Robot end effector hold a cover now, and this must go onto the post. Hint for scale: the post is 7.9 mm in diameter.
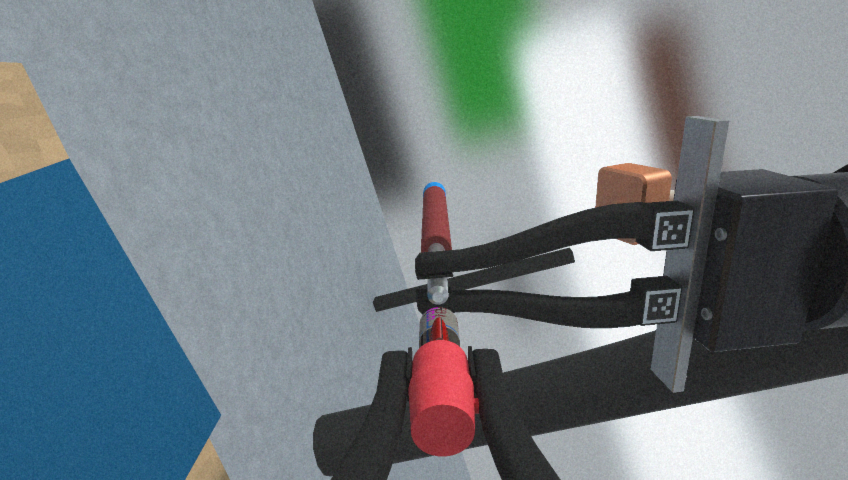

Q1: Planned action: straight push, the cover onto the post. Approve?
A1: Yes. It's lined up and straight, so guide it straight on.
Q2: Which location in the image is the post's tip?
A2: (438, 297)
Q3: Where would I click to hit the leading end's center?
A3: (438, 324)
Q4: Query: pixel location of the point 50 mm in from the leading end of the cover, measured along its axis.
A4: (442, 428)
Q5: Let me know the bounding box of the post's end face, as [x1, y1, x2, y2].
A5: [432, 292, 443, 302]
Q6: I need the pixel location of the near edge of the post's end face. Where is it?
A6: (437, 292)
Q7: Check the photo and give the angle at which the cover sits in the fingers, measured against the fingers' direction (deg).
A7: 0.8 degrees
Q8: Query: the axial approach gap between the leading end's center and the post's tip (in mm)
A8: 20 mm
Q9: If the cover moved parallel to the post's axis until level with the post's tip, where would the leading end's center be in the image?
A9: (437, 297)
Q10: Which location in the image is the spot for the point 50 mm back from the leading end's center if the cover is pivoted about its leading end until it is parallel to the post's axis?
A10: (442, 428)
